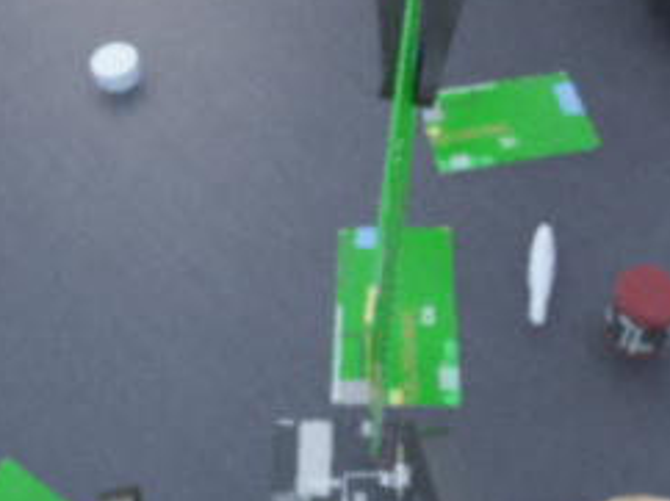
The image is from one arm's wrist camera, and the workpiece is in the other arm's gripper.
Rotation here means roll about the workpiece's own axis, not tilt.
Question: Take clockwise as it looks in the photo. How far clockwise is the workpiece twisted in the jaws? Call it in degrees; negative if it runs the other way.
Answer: -13

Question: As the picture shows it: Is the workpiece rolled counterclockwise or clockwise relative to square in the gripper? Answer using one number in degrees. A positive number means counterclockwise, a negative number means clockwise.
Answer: +13
